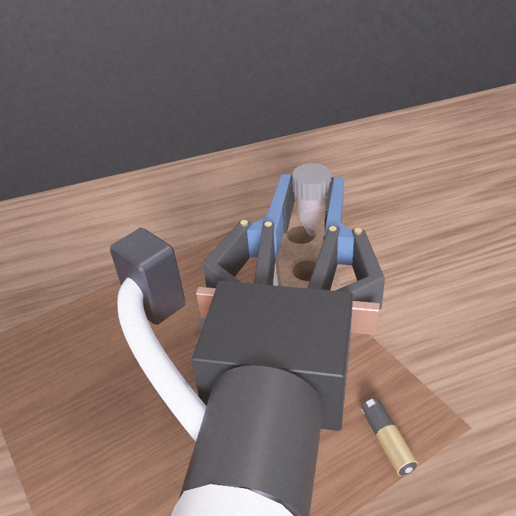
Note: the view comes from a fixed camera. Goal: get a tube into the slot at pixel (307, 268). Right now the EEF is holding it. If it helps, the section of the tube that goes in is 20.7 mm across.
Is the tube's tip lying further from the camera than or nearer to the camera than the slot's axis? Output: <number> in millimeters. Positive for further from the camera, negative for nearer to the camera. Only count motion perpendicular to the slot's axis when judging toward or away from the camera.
19
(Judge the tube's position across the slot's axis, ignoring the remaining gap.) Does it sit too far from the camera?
Yes.
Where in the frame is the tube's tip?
[311, 233]
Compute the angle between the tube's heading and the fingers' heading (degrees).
90°
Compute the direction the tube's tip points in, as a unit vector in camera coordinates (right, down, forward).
[0.05, 0.75, 0.66]
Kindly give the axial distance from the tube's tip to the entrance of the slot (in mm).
17 mm
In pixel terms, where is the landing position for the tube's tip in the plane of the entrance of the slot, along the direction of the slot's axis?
[311, 251]
